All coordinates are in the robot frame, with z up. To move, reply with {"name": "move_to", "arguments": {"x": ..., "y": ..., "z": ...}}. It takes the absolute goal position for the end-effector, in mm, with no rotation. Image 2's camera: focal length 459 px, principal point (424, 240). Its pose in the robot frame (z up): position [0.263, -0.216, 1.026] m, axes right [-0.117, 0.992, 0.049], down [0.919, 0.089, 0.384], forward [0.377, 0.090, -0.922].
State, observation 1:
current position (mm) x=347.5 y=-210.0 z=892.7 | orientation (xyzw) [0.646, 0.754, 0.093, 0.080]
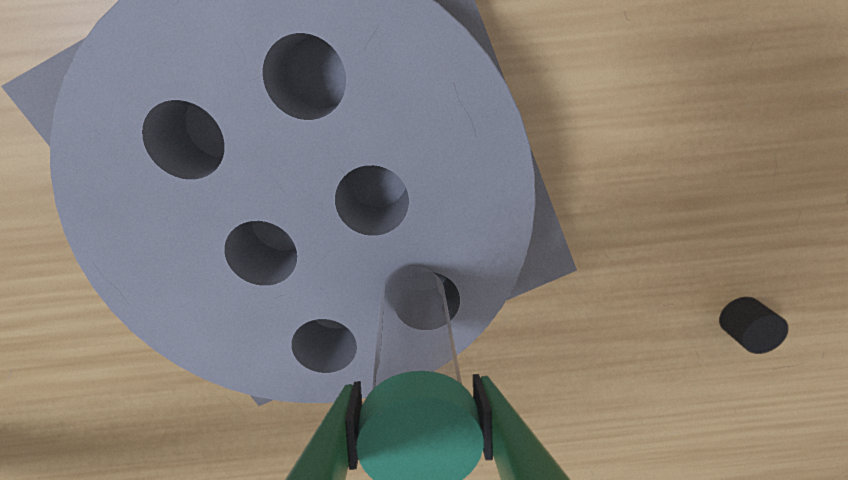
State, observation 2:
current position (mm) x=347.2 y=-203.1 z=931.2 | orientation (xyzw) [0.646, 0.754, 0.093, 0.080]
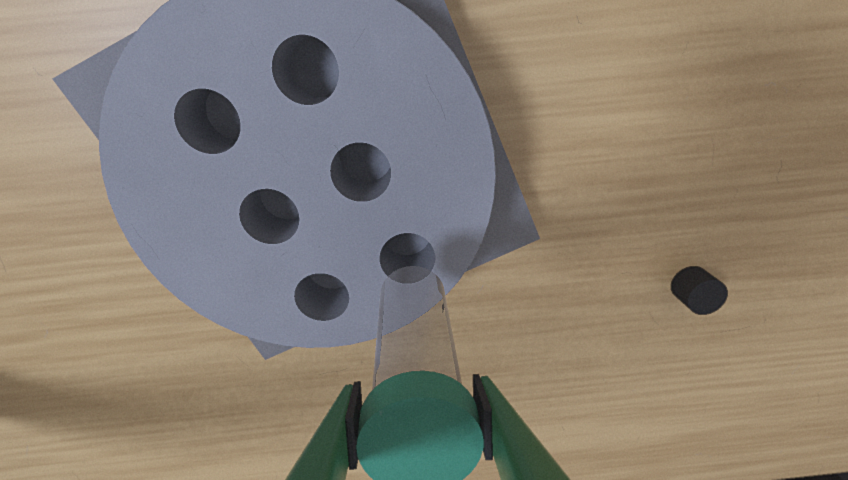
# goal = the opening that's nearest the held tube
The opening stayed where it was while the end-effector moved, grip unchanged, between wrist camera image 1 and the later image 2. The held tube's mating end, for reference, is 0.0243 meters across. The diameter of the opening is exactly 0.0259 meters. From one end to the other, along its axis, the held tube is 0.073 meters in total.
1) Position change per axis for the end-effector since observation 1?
x=-0.3 y=6.9 z=38.5
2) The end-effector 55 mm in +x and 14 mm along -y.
{"name": "move_to", "arguments": {"x": 402.2, "y": -217.1, "z": 931.2}}
